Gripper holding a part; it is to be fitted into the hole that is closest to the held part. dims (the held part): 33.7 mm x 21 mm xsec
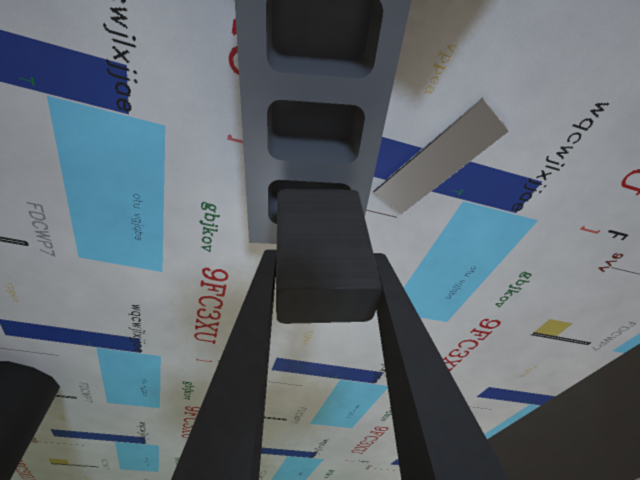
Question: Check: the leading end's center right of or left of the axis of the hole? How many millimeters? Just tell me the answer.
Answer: 4 mm right
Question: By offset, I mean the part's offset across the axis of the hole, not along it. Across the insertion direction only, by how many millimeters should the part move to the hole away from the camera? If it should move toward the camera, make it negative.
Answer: +7 mm
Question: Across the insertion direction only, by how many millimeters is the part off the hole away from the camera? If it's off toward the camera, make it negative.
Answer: -7 mm
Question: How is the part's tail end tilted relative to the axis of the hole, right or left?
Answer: right
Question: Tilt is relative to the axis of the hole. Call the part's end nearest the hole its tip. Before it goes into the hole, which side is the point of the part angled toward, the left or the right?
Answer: It's angled toward the left.
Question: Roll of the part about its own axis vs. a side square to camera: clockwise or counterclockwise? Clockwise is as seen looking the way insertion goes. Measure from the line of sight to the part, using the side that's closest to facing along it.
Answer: clockwise
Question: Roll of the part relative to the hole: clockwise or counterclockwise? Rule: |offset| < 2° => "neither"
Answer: neither
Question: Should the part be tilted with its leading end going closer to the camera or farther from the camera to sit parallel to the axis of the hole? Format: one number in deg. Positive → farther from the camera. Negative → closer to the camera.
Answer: +6
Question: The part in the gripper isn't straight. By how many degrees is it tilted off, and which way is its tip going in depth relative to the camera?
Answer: 6°, tip toward the camera
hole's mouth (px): [309, 204]
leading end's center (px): [317, 208]
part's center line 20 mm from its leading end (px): [321, 243]
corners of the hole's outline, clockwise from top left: [267, 179], [353, 183], [345, 227], [268, 223]
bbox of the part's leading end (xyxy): [277, 188, 360, 225]
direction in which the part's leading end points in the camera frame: [-0.06, -0.71, 0.70]
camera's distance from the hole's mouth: 16.3 cm
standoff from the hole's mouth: 13 mm
